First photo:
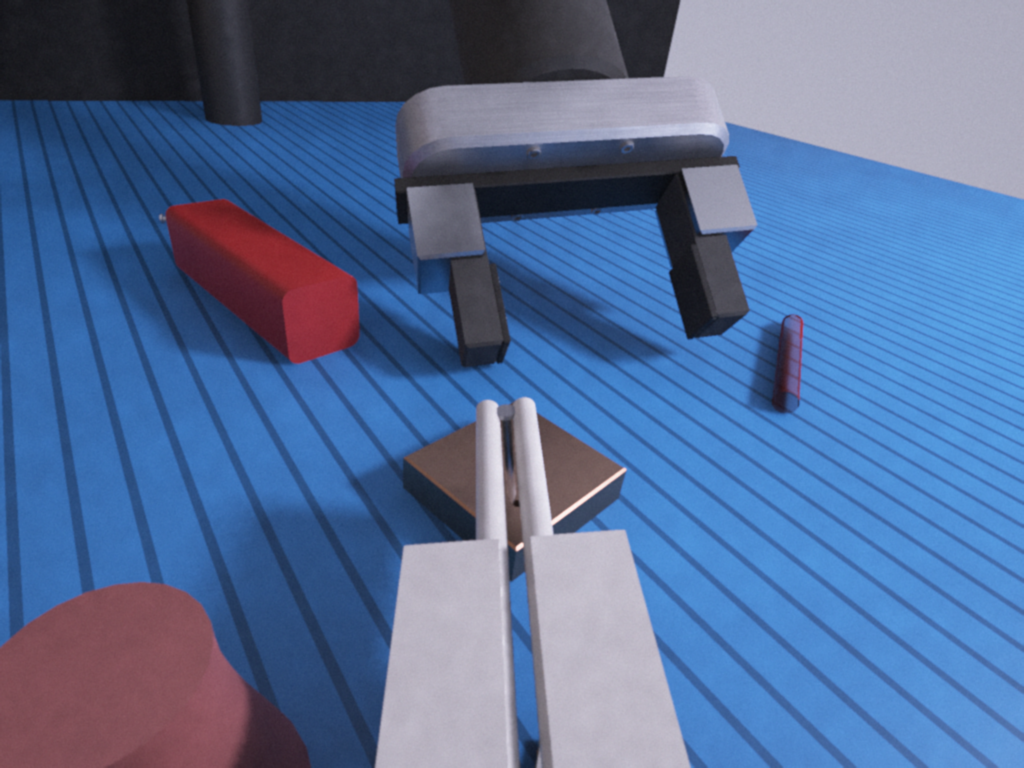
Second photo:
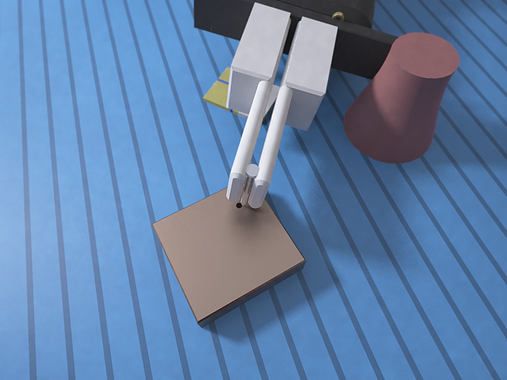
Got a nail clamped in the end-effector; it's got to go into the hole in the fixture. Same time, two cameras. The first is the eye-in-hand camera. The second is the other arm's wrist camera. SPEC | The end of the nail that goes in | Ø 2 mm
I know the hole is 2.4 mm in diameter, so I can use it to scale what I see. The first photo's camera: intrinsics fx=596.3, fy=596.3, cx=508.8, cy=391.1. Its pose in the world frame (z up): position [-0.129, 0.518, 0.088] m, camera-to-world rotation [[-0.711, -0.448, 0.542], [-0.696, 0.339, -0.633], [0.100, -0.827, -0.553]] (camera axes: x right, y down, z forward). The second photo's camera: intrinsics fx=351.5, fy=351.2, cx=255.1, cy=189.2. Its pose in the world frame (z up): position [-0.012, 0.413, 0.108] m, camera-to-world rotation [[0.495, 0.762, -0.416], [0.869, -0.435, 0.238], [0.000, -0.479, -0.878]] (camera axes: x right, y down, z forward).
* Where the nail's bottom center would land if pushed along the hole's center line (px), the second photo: (242, 205)
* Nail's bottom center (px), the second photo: (242, 205)
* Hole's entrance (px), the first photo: (517, 503)
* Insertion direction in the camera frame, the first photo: [-0.10, 0.83, 0.55]
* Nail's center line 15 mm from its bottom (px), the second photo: (247, 187)

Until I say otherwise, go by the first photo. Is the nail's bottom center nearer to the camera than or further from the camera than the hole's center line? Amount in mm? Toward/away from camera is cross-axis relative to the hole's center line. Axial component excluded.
0.4 mm nearer
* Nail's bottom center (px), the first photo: (512, 503)
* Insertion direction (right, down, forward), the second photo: [0.00, 0.48, 0.88]
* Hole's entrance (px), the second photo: (239, 205)
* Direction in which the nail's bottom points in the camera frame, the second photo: [-0.15, 0.44, 0.88]
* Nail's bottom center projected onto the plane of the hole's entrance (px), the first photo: (512, 503)
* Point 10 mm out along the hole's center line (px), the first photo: (522, 471)

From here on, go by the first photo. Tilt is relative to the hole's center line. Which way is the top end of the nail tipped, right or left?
It's tipped left.

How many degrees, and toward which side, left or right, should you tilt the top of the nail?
9 degrees, right
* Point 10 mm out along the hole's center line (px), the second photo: (237, 193)
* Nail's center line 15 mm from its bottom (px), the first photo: (508, 454)
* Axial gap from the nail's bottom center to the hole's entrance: 0.2 mm

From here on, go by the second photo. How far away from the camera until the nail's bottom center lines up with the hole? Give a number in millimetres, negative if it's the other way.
0.2
